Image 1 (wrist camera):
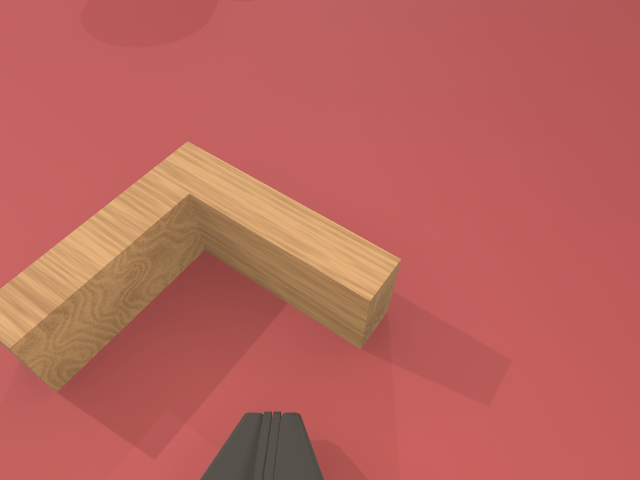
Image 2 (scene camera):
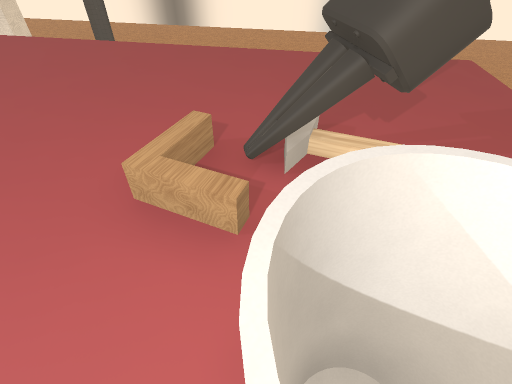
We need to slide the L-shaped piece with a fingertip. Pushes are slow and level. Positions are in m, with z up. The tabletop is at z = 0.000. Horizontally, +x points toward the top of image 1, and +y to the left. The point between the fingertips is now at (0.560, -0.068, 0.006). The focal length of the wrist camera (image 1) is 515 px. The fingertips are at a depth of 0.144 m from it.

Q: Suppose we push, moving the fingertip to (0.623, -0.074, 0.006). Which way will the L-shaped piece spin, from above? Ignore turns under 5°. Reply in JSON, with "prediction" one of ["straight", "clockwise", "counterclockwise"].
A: {"prediction": "counterclockwise"}

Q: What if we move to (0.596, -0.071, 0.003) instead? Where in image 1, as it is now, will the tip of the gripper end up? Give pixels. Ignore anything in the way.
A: (287, 313)
